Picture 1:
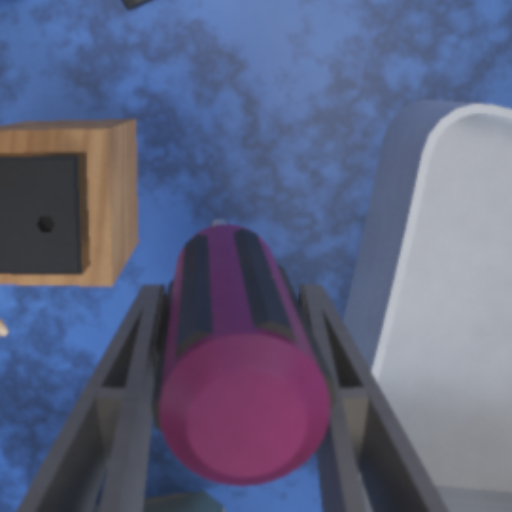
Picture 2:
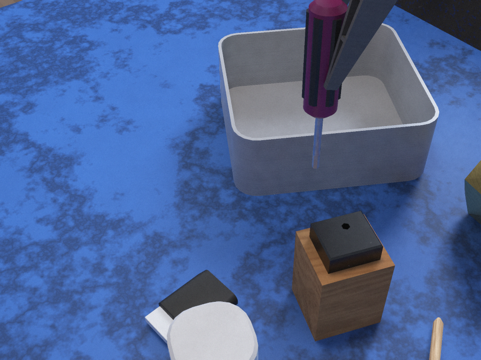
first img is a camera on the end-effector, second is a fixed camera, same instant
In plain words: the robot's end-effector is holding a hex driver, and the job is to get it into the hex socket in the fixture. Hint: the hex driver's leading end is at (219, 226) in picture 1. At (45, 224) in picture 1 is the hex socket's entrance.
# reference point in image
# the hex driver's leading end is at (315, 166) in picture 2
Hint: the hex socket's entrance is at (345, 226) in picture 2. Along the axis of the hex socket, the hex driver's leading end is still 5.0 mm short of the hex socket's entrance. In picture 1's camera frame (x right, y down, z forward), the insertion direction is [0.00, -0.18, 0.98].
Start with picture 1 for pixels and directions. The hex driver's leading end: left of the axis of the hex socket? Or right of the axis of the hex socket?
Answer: right

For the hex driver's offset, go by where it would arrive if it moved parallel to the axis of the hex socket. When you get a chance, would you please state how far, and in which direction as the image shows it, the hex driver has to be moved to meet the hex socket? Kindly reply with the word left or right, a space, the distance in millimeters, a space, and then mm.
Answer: left 44 mm

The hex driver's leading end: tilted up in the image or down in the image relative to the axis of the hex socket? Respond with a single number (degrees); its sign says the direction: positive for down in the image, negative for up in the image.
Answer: -1

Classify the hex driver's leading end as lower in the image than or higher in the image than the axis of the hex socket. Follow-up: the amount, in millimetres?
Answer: 0 mm

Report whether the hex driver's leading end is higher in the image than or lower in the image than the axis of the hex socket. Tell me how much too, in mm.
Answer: 0 mm

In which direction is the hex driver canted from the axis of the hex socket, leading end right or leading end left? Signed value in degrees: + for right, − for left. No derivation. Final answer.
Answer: -3
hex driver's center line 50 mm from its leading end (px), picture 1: (227, 283)
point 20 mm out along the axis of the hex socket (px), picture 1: (24, 240)
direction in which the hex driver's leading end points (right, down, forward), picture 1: [-0.04, -0.19, 0.98]
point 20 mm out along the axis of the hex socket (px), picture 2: (349, 201)
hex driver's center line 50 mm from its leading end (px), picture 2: (320, 97)
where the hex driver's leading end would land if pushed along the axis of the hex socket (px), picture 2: (314, 172)
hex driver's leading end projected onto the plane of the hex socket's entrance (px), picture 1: (219, 223)

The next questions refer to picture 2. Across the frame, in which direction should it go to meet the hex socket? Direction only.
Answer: right

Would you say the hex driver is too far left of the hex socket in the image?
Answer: Yes
